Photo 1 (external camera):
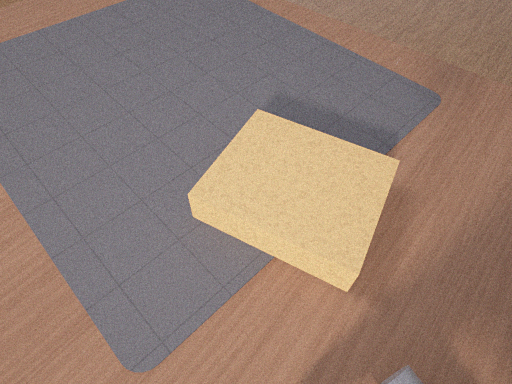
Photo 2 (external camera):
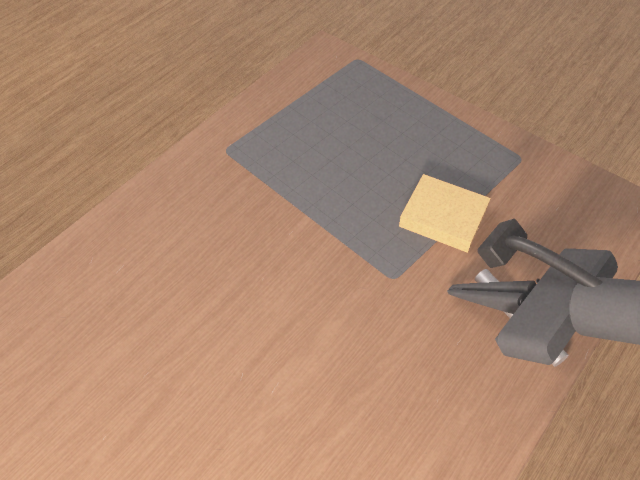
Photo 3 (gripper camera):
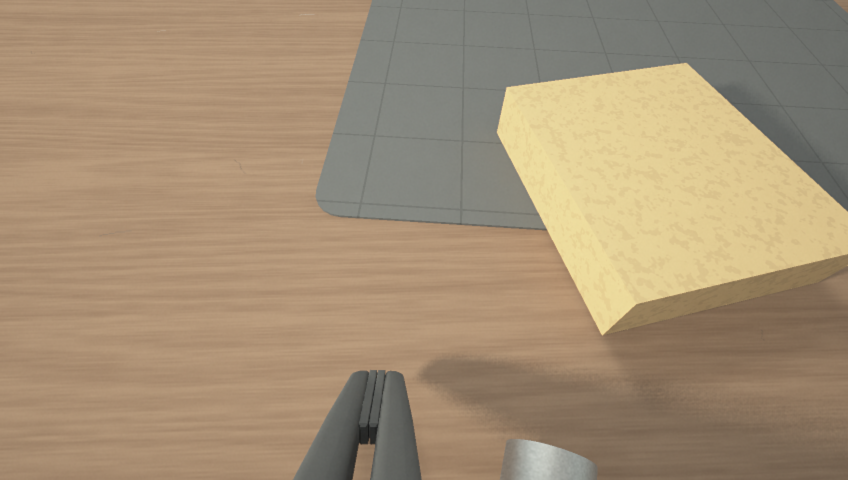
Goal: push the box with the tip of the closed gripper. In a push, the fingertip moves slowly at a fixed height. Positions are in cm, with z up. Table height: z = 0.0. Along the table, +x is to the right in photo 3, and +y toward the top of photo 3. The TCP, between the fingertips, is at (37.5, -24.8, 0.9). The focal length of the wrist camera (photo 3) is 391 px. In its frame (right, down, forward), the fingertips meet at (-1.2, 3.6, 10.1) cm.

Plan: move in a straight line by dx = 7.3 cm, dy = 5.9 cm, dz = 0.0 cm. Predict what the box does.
It slides along with almost no turn.
